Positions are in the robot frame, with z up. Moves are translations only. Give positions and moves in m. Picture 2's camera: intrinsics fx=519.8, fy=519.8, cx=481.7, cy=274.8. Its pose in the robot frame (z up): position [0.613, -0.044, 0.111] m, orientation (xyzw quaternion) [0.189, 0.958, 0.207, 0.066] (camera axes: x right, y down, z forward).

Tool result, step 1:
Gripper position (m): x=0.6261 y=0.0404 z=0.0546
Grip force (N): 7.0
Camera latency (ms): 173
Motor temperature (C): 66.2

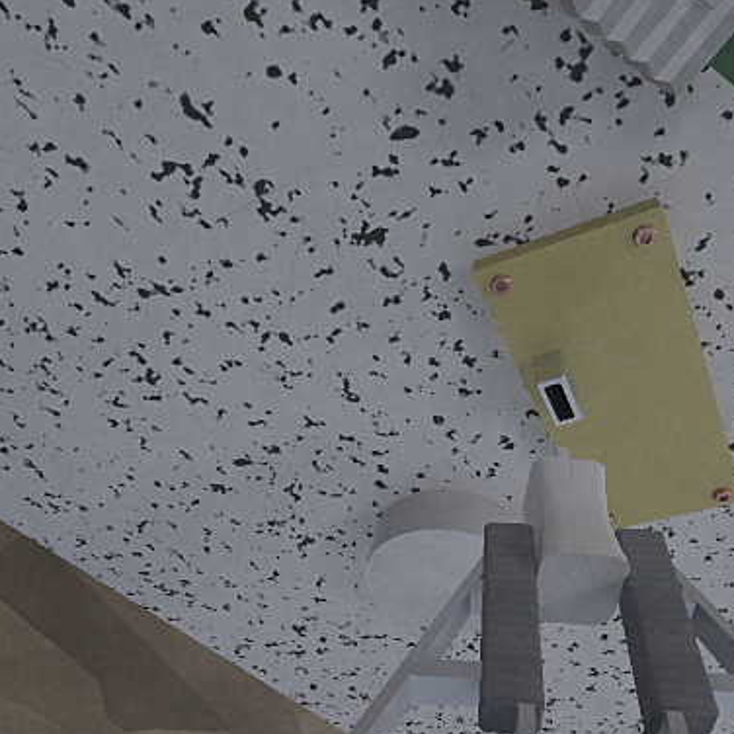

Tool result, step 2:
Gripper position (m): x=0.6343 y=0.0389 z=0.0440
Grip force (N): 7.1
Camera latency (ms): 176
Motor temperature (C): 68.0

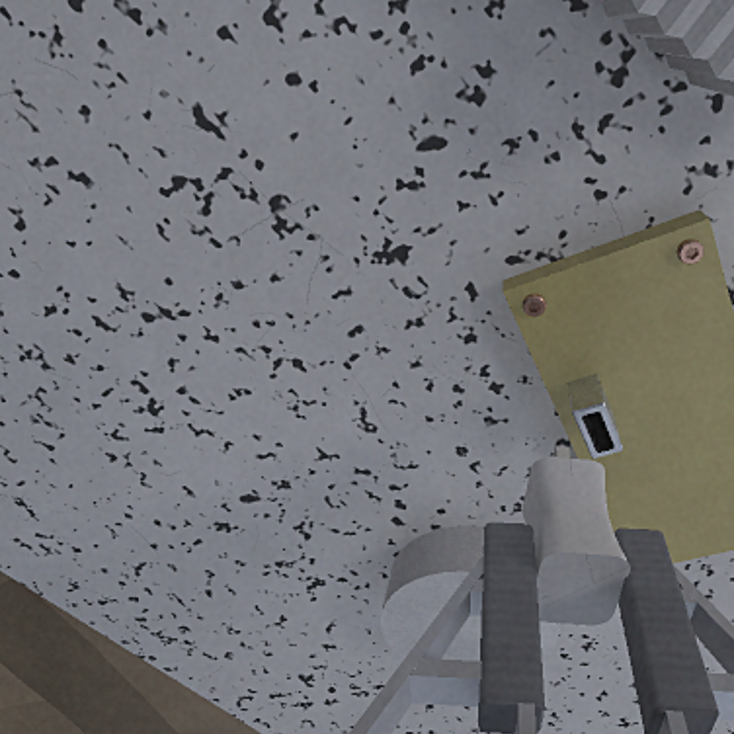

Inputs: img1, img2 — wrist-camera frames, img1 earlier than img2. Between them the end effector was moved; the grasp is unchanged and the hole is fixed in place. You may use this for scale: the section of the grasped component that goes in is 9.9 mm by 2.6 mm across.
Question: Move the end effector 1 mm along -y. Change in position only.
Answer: x=0.0000 y=-0.0010 z=0.0000
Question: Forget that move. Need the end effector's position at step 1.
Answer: x=0.6261 y=0.0404 z=0.0546
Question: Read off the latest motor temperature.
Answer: 68.0 C
